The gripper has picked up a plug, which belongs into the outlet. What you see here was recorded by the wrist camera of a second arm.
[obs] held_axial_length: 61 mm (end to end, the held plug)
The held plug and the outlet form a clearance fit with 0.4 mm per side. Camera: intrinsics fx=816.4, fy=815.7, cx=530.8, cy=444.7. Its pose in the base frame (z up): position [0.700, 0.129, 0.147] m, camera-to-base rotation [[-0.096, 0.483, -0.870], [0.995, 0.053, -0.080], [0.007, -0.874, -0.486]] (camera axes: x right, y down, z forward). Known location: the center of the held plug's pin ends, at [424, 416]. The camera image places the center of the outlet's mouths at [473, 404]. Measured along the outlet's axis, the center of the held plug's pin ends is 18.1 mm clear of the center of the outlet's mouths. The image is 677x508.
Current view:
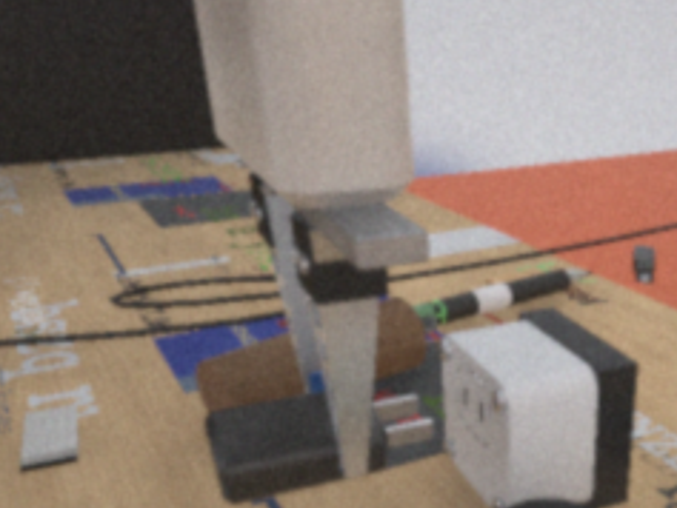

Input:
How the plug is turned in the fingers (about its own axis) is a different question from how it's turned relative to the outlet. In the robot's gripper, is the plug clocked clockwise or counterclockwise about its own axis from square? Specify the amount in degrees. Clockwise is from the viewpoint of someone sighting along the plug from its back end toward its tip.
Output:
Can't tell exactly from this view: probably between 17° clockwise and 12° counterclockwise. A closer look or another angle would help.

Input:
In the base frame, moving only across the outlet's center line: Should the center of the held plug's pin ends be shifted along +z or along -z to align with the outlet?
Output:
-z

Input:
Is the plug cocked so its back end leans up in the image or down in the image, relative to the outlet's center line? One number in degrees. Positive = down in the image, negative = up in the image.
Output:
0

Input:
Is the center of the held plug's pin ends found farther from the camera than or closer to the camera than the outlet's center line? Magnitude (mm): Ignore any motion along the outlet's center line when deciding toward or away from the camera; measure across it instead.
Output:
Can't tell exactly from this view: probably between 11 mm closer and 1 mm farther. I'd look again from closer, or from another side.

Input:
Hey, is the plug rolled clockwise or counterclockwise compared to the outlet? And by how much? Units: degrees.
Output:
Unclear from this view: somewhere between 16° clockwise and 13° counterclockwise. A closer look or another angle would help.

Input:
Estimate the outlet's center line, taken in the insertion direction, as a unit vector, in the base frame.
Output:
[-0.53, 0.85, 0.00]

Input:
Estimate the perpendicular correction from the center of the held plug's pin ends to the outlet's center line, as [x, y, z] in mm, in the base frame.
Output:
[-4.3, -2.7, -2.2]

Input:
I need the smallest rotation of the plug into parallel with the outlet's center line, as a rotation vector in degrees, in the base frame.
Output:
[0, 0, 0]
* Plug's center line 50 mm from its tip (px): [253, 451]
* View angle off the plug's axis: 74°
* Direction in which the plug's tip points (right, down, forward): [0.90, -0.21, 0.39]
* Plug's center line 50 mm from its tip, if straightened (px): [253, 452]
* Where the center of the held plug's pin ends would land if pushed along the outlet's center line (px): [479, 404]
